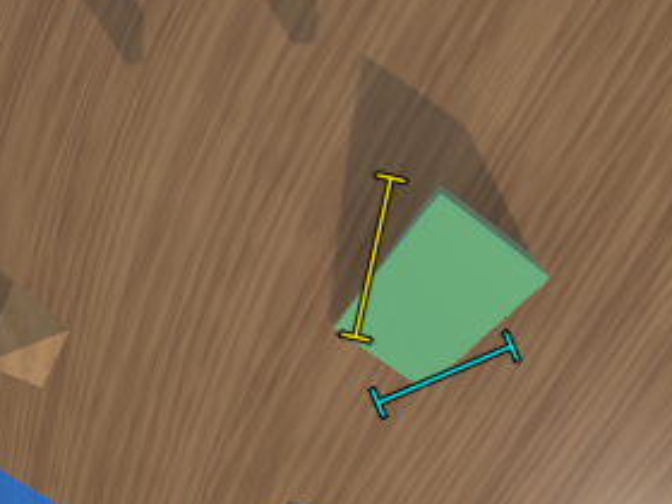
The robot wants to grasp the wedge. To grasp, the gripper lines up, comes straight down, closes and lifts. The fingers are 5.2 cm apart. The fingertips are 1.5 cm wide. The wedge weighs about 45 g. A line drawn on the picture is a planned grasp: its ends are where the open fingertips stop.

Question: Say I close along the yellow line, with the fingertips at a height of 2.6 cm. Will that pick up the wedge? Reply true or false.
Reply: false
